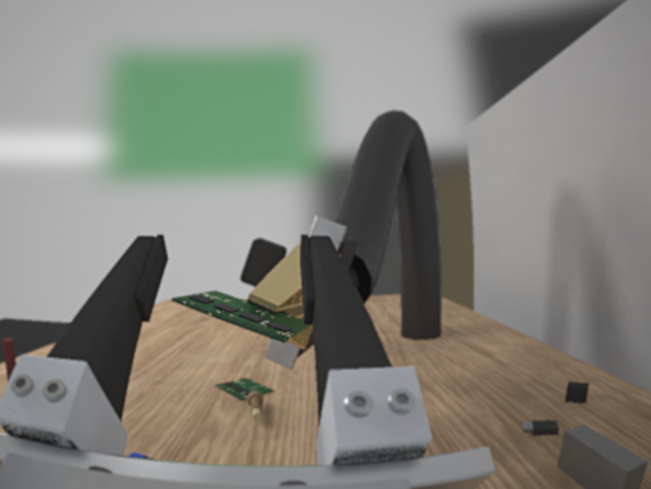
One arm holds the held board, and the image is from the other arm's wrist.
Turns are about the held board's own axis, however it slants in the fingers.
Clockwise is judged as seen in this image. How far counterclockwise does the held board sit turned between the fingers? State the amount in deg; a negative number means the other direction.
6
